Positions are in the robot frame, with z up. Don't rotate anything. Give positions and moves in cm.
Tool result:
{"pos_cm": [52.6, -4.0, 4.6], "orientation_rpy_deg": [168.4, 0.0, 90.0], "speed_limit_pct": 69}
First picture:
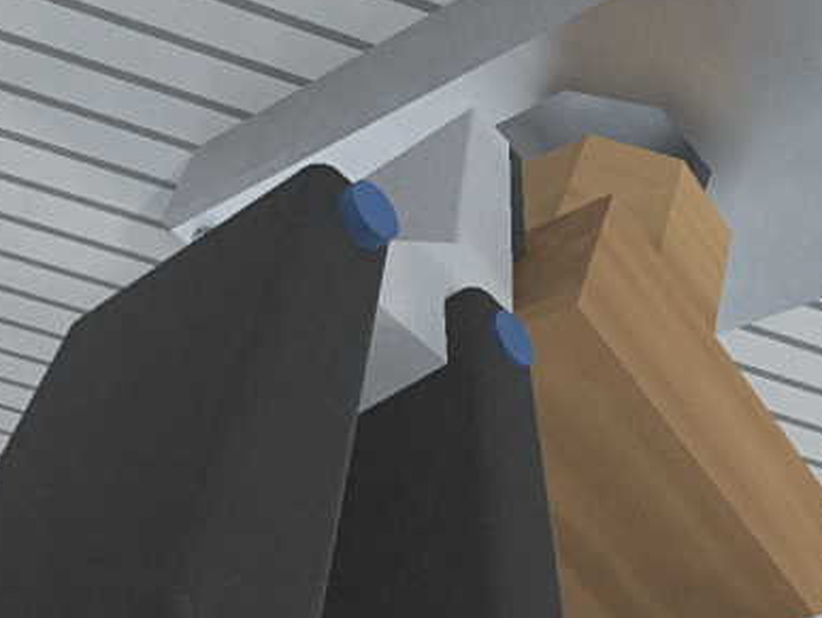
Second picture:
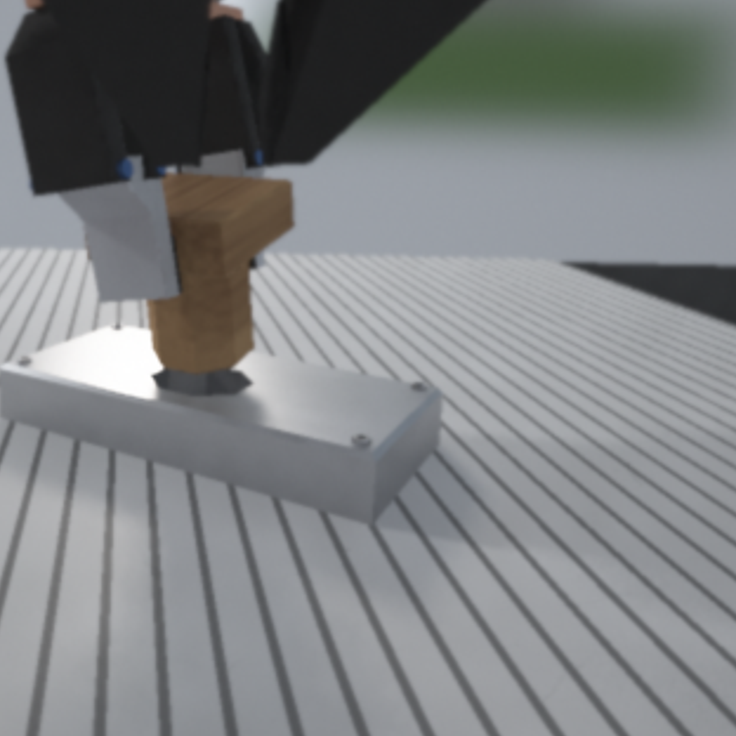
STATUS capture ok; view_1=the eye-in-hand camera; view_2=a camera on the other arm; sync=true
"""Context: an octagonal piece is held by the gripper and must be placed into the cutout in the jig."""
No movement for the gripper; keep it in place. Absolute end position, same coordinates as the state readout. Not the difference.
[52.6, -4.0, 4.6]
